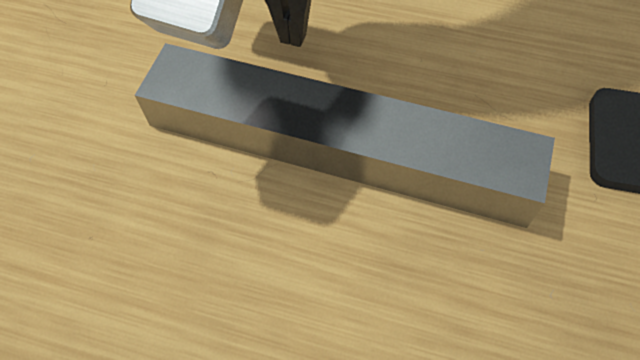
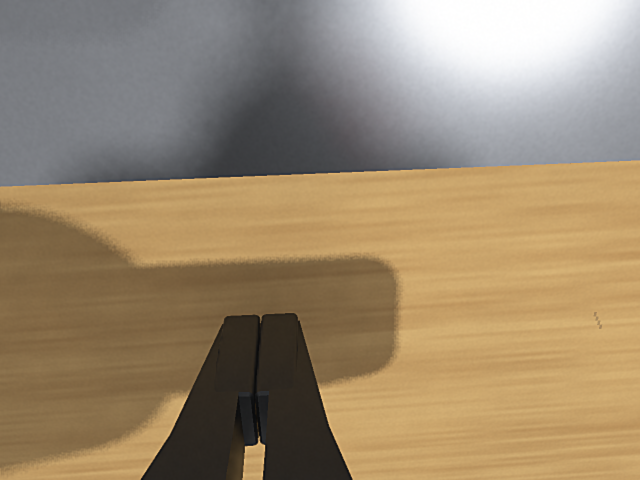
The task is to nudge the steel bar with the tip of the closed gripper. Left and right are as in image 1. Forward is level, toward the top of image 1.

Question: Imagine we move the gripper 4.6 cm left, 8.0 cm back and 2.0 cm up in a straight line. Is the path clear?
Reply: No.
